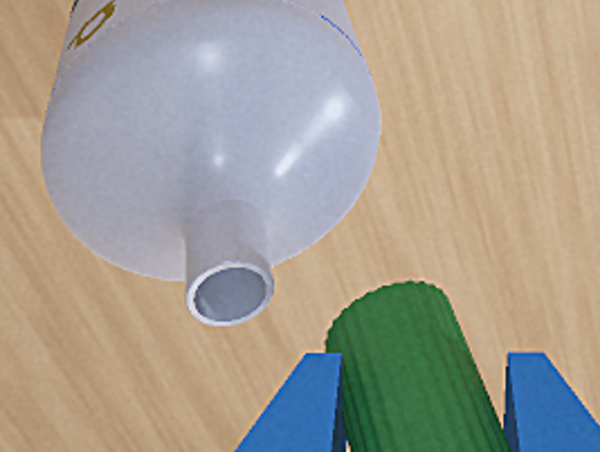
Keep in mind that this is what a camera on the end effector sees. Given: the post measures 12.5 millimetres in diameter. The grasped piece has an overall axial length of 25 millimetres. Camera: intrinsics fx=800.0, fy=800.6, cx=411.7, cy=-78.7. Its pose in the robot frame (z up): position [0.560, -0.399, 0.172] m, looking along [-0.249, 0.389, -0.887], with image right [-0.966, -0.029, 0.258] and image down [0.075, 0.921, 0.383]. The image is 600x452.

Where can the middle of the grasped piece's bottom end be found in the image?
[388, 327]
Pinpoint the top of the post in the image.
[230, 294]
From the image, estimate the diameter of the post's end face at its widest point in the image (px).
91 px
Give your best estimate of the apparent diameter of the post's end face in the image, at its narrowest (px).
63 px
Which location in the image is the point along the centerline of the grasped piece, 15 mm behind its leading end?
[424, 435]
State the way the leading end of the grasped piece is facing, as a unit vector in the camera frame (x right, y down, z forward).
[-0.32, -0.46, 0.83]
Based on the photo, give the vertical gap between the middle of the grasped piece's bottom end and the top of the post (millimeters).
11.3 mm
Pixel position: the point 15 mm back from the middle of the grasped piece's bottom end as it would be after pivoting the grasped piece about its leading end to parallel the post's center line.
[417, 430]
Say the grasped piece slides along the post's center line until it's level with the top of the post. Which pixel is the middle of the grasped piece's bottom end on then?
[370, 264]
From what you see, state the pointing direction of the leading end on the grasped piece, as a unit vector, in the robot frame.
[0.07, -0.09, -0.99]
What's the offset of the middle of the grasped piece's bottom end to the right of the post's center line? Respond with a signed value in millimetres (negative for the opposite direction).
+20.6
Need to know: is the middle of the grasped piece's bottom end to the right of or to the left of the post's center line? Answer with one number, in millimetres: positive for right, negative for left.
+20.6
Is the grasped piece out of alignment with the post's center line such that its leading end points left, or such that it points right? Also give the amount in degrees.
left, 3 degrees
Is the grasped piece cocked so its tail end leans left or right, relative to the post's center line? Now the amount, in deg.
right, 3 degrees
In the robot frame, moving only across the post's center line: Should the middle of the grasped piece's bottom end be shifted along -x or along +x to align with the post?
+x
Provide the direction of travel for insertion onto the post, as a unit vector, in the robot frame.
[0.00, 0.00, -1.00]
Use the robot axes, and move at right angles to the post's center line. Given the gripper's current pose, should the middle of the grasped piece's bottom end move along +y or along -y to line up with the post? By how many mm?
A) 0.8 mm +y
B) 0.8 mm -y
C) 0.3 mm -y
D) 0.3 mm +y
A
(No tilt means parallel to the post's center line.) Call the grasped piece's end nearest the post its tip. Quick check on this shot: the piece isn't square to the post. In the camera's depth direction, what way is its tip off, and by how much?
Toward the camera, 6°
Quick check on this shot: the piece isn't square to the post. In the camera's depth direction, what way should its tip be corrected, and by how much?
Away from the camera, 6°
